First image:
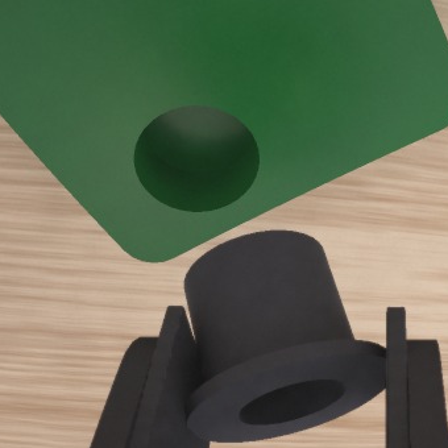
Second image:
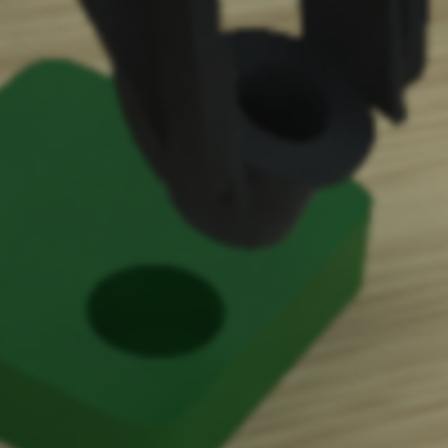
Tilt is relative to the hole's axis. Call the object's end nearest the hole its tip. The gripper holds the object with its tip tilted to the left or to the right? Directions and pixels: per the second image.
The tip is tilted to the left.

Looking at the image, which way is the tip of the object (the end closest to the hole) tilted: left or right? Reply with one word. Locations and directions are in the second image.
left

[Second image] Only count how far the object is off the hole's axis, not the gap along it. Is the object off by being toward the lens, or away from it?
Away from the lens, 0.9 mm.

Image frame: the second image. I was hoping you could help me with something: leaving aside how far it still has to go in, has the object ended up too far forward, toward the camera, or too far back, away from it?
back

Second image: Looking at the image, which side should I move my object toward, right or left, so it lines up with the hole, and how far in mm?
Left, 10.6 mm

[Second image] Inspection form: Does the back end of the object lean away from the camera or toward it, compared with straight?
The back end leans 8.3° toward the camera.

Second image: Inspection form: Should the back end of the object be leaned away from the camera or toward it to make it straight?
The back end should be leaned 8.3° away from the camera.
